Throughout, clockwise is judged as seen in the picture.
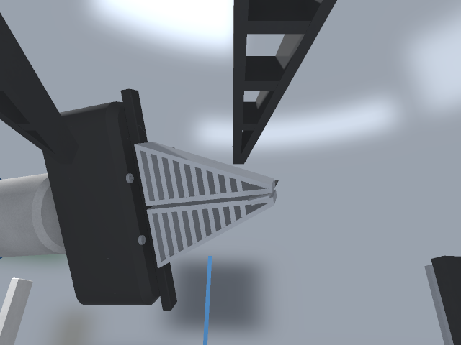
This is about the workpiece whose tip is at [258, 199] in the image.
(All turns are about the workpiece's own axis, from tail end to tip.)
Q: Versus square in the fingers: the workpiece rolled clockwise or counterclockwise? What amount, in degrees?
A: Counterclockwise, 8.4°
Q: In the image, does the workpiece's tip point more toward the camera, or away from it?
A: Toward
